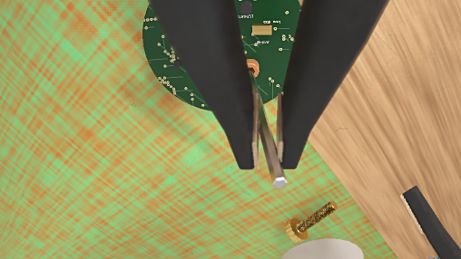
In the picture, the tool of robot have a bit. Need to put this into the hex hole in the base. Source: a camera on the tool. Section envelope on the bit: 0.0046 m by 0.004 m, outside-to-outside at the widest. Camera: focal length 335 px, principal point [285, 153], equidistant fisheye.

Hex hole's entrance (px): [250, 71]
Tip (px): [249, 74]
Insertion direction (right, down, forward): [-0.04, -0.62, 0.78]
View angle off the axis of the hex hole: 25°
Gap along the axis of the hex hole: 3.8 mm
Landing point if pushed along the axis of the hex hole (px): [249, 71]
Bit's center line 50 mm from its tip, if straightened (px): [243, 131]
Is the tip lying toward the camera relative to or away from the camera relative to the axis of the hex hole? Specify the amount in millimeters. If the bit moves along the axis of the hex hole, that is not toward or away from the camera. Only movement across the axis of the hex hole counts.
0.0 mm
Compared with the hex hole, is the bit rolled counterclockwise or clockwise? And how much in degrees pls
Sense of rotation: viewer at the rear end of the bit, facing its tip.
Unclear from this view: probably between 20° clockwise and 9° counterclockwise. I'd look again from closer, or from another side.
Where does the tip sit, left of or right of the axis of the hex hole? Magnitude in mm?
Left, 0.1 mm
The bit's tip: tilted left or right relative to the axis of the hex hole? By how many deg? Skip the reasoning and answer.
Left, 9°
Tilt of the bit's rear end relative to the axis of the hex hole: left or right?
Right
